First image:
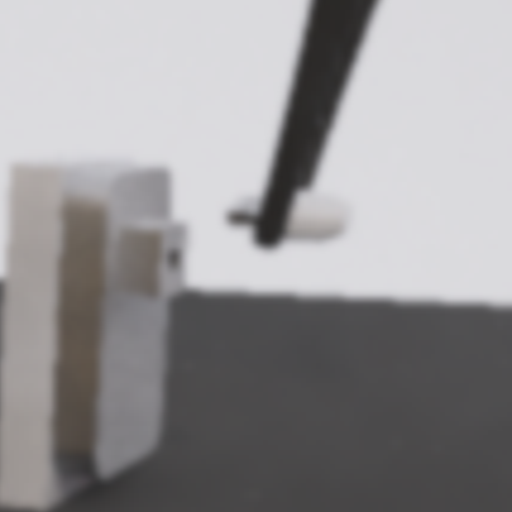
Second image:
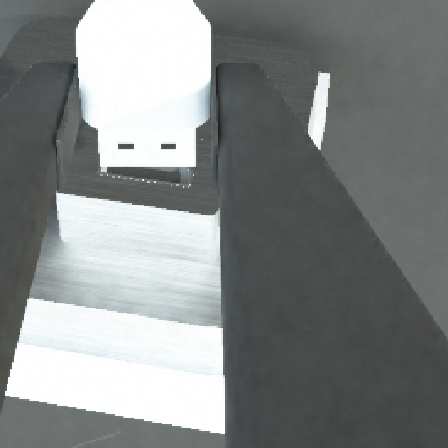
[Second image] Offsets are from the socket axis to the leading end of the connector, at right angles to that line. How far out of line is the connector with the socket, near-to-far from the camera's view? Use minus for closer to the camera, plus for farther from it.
-13.6 mm
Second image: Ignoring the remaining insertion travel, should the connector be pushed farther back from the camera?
Yes.
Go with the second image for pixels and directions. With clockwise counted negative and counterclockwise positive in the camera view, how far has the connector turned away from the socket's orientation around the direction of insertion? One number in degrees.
+12°
